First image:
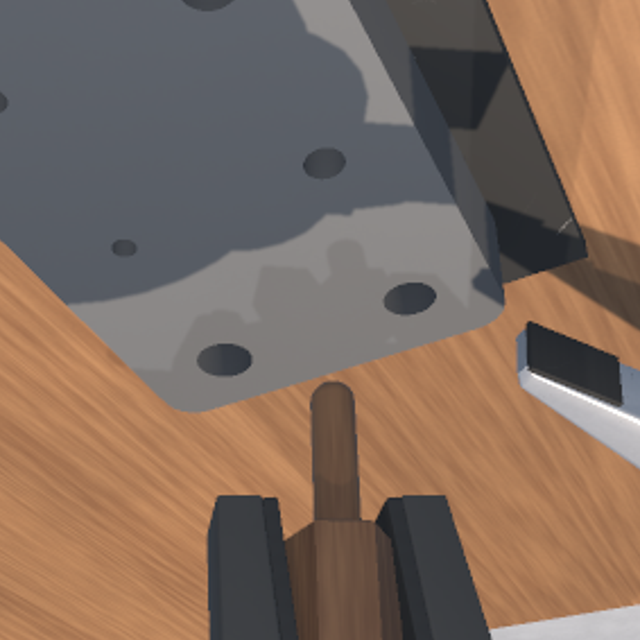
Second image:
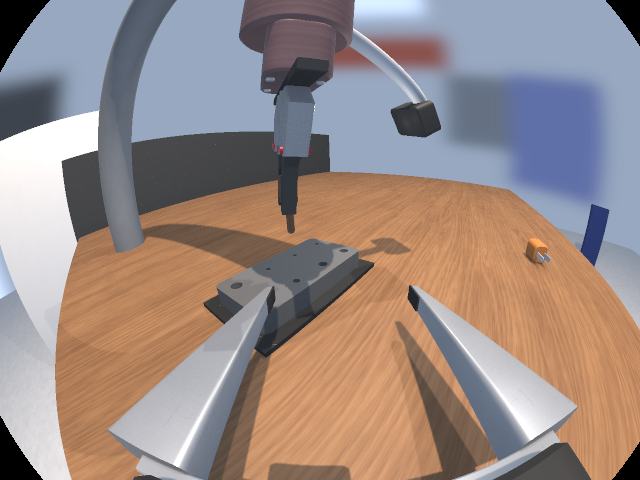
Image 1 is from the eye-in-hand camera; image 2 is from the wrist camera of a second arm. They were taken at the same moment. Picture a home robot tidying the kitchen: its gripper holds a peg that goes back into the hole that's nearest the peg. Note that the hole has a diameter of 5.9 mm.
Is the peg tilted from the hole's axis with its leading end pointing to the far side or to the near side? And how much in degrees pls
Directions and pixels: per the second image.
0°
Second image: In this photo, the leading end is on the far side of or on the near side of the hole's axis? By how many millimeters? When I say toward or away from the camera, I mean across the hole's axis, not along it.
0.0 mm
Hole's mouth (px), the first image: (324, 163)
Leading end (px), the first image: (331, 385)
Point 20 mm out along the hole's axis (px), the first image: (327, 270)
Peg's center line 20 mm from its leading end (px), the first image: (337, 522)
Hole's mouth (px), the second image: (296, 280)
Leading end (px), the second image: (291, 233)
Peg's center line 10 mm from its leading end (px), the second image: (290, 219)
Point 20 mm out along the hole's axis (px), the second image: (293, 257)
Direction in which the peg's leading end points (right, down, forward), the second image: [0.03, 0.92, 0.38]
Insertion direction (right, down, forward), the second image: [0.03, 0.93, 0.38]
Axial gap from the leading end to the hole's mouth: 38.9 mm
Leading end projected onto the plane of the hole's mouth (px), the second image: (296, 280)
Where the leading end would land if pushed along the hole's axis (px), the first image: (324, 164)
